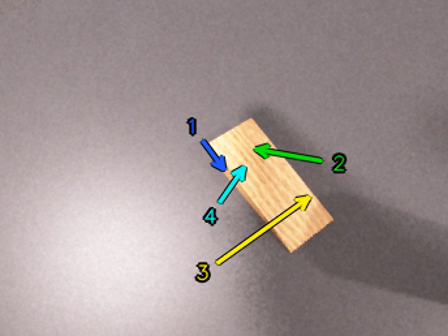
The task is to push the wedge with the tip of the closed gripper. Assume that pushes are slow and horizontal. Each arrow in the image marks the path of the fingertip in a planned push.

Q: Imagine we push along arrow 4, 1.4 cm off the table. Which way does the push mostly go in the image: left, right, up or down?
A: up

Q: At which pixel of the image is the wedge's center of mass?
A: [259, 171]

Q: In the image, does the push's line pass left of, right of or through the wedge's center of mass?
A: Left of it

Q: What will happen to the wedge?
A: It slides, and turns clockwise by about 15° (seen from above).
